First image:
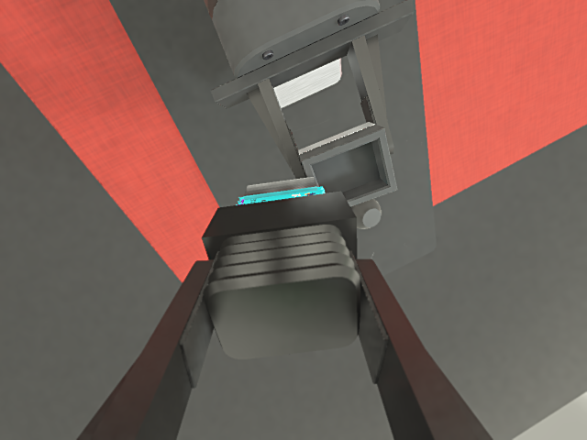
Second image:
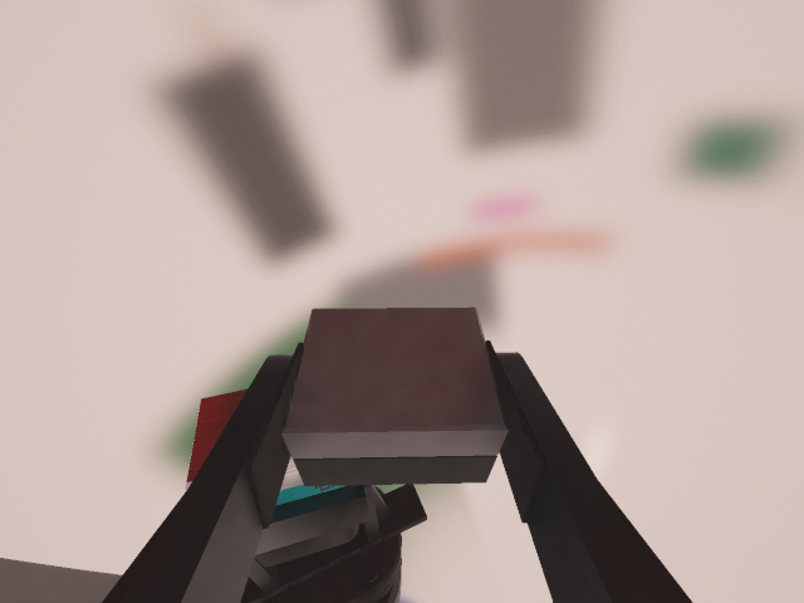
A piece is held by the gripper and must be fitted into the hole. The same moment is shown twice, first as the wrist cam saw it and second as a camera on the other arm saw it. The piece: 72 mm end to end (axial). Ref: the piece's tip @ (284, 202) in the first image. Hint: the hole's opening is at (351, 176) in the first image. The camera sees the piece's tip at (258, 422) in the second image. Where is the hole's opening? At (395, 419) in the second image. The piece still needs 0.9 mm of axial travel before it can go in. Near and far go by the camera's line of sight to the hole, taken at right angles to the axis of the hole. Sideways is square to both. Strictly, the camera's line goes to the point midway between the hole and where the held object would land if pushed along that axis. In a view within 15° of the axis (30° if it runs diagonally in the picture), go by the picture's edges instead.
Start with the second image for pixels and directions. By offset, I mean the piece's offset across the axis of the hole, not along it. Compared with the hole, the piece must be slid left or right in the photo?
Right

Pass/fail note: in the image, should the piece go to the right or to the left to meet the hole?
To the right

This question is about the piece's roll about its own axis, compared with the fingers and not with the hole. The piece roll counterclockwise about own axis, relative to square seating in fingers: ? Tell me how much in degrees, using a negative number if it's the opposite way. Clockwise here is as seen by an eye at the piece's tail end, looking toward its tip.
8

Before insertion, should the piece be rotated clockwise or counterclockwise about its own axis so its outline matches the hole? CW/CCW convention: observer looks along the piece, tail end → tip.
counterclockwise

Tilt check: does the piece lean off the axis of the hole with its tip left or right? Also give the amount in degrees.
0°

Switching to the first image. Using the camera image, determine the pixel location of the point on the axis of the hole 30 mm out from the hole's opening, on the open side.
(370, 200)

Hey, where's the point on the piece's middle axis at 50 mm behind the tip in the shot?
(285, 264)

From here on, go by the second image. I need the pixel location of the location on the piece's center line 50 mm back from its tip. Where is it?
(297, 496)

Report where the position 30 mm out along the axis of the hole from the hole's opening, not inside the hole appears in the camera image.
(395, 470)

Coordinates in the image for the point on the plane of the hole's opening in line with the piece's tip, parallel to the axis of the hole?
(257, 420)

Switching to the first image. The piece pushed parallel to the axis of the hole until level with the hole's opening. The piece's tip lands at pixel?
(284, 201)
